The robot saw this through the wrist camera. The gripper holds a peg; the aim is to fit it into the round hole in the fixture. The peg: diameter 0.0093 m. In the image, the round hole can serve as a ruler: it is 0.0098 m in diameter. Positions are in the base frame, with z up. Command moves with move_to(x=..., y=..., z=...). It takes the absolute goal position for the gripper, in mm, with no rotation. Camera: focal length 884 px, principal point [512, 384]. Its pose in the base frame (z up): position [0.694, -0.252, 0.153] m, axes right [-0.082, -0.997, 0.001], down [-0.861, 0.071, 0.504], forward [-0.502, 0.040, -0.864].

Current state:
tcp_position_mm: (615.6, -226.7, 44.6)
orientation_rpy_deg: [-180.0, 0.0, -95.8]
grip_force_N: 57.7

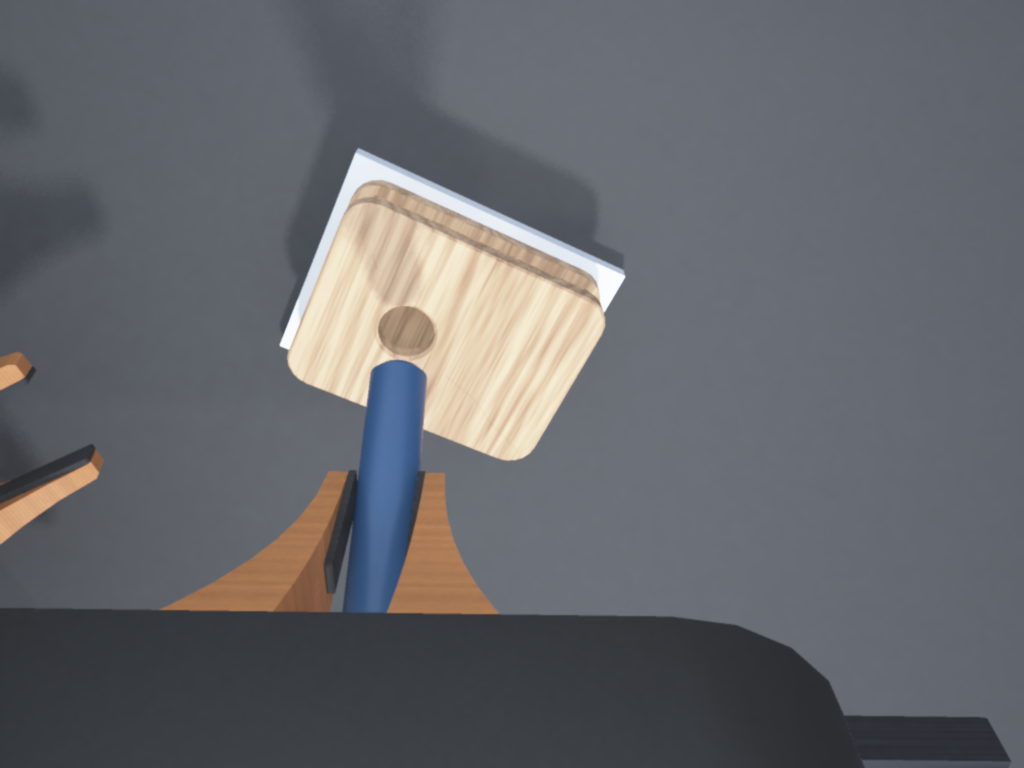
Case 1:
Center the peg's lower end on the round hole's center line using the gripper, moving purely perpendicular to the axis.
move_to(x=616.8, y=-226.8, z=44.6)
